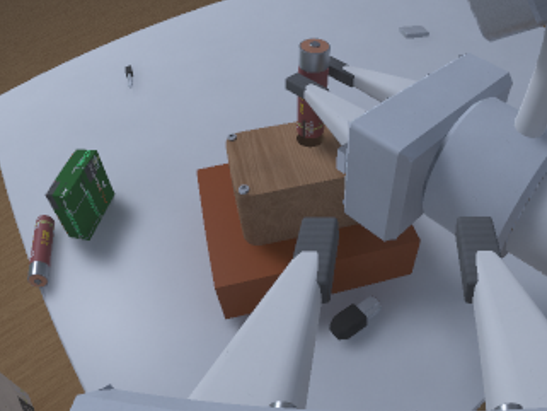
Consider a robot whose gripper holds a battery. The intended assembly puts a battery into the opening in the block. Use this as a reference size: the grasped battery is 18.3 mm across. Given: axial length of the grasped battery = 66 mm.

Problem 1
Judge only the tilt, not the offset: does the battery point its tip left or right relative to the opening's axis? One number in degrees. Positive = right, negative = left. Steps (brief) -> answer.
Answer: Tip at (310, 129)
50 mm back along its center line: (313, 66)
If it were straight, that would be at (310, 65)
The difference has a component of 3.5 px right
At about 1.67 px/mm, that's 3.5 / 1.67 = 2.1 mm
Its upper end leans asin(2.1 / 50) = 2° that way, so its tip points left
=> -2
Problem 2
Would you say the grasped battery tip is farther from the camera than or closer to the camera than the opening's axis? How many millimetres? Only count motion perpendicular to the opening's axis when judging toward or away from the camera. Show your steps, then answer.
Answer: Tip at (310, 129), opening at (310, 138)
Gap along the axis ≈ 7.4 mm
Pushed straight in, it lands at (310, 138)
Its miss has a component of 0.1 px closer to the camera
Scale that way ≈ 0.93 px/mm
Offset = 0.1 / 0.93 = 0.1 mm
=> closer, 0.1 mm
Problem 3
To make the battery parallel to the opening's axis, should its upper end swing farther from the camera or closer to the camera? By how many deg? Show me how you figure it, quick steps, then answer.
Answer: If it were straight, the battery would be seen about 52° from end-on
It's seen about 50° from end-on
Its upper end leans 52 - 50 = 2° closer to the camera, so its tip points farther from the camera
=> farther, 2 degrees
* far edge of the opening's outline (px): (310, 129)
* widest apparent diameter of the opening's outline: 28 px
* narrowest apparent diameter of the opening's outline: 17 px
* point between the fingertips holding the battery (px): (308, 71)
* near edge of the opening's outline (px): (310, 147)
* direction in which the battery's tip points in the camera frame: [-0.09, 0.60, 0.79]
